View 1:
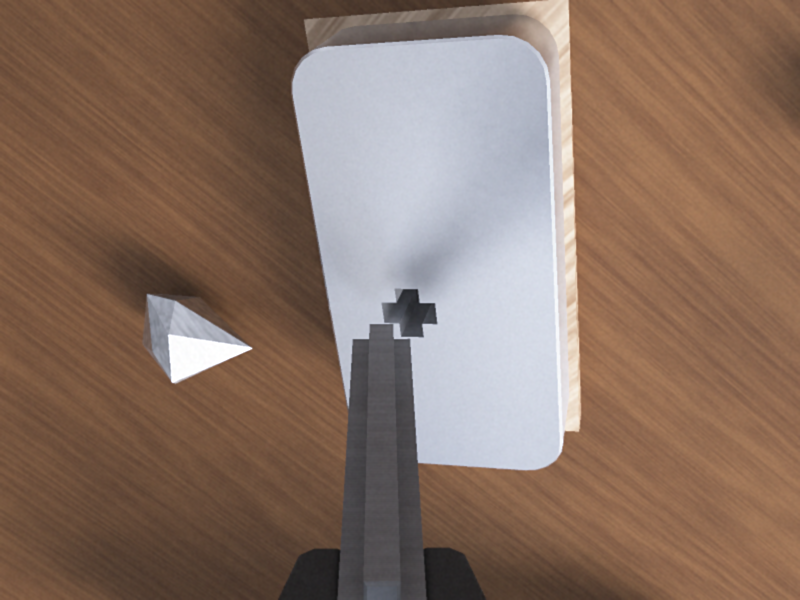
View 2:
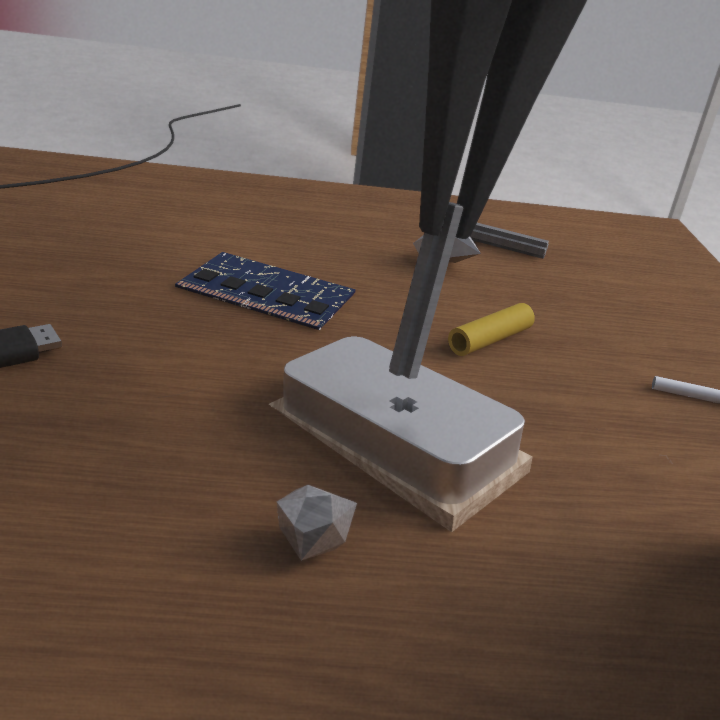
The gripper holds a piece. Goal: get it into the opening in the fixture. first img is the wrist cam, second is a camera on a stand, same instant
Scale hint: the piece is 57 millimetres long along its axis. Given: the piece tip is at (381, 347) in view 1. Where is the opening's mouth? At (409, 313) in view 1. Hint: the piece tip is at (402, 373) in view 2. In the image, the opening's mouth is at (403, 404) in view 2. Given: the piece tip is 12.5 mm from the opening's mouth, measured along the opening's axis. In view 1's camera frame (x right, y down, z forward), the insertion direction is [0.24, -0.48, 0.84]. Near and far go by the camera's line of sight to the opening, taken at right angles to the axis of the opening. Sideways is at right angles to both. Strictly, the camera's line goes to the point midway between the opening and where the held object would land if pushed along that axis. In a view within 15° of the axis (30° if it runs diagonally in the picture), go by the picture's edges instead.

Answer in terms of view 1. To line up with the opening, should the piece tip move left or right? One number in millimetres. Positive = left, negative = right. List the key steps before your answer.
Tip at (381, 347), opening at (409, 313)
Gap along the axis ≈ 12.5 mm
Pushed straight in, it lands at (399, 311)
Its miss has a component of 9.6 px left
Scale that way ≈ 5.59 px/mm
Offset = 9.6 / 5.59 = 1.7 mm
Answer: -1.7

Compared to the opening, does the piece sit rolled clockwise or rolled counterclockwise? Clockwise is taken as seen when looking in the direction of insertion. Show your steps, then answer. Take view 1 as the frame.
Across its tip, its midline runs from (352, 348) to (410, 347)
Matched to the opening, that would run from (353, 351) to (409, 344)
So it's rolled about 7° clockwise
Answer: Clockwise

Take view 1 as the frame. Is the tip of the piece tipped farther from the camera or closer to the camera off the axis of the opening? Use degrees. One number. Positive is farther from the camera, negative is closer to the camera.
8

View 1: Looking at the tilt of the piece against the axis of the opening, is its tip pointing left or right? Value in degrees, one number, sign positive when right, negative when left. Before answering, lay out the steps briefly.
Tip at (381, 347)
50 mm back along its center line: (381, 568)
If it were straight, that would be at (269, 571)
The difference has a component of 98.4 px right
At about 8.6 px/mm, that's 98.4 / 8.6 = 11.4 mm
Its back end leans asin(11.4 / 50) = 13° that way, so its tip points left
Answer: -13
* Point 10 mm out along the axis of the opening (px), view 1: (395, 342)
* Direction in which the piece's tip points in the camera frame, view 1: [-0.02, -0.46, 0.89]
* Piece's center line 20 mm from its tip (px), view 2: (418, 315)
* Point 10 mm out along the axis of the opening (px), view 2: (406, 378)
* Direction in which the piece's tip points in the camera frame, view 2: [-0.23, 0.93, 0.27]
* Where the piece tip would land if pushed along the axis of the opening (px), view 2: (399, 405)
